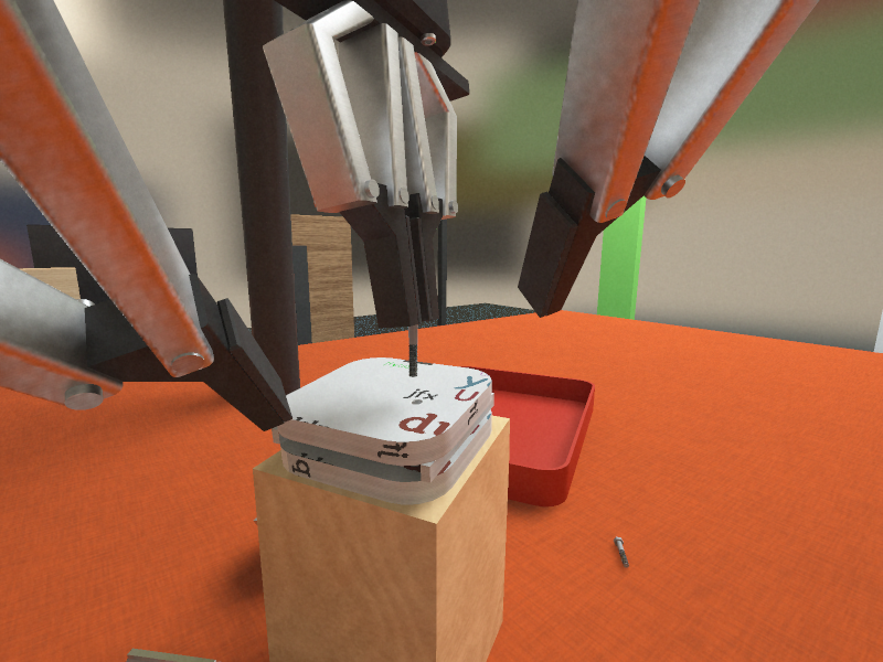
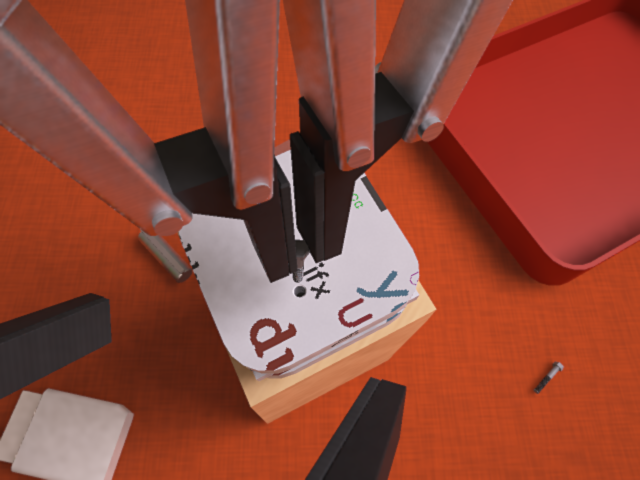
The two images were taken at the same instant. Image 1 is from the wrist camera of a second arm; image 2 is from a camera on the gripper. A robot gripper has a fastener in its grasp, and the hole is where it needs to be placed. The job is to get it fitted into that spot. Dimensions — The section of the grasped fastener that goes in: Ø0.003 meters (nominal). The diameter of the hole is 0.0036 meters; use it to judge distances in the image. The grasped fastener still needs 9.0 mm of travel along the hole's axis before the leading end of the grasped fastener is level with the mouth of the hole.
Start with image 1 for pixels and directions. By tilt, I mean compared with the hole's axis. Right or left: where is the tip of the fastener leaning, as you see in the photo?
left
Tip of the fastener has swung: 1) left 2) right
1
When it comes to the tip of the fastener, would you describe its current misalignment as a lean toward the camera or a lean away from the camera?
Toward
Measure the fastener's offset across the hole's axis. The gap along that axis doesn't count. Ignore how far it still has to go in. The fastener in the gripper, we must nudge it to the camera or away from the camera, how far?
To the camera, 1.1 mm.
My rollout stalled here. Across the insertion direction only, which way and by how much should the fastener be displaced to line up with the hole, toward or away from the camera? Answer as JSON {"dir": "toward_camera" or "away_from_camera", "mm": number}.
{"dir": "toward_camera", "mm": 1.1}
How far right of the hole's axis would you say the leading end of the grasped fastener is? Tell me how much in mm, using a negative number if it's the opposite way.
-0.6
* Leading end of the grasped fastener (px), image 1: (413, 376)
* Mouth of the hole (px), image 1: (416, 401)
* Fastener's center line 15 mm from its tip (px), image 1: (413, 331)
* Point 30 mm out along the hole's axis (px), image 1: (411, 315)
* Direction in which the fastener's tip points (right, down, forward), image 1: [-0.01, 0.98, 0.19]
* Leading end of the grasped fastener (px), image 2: (297, 278)
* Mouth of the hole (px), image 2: (299, 291)
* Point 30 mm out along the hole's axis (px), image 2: (290, 256)
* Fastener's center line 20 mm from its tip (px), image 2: (299, 249)
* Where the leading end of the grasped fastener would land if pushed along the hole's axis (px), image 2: (300, 287)
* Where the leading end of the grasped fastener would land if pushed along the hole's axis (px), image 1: (414, 400)
